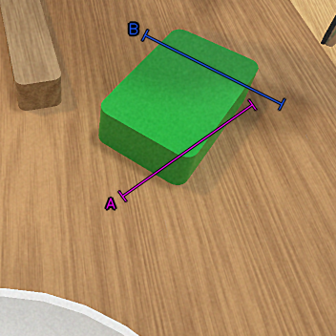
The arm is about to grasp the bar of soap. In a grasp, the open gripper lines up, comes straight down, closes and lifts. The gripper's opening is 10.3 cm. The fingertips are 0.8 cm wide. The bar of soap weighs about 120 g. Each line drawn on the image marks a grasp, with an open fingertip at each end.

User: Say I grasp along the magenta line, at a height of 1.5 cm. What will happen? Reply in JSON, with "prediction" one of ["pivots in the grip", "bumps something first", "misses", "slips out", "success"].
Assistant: {"prediction": "slips out"}
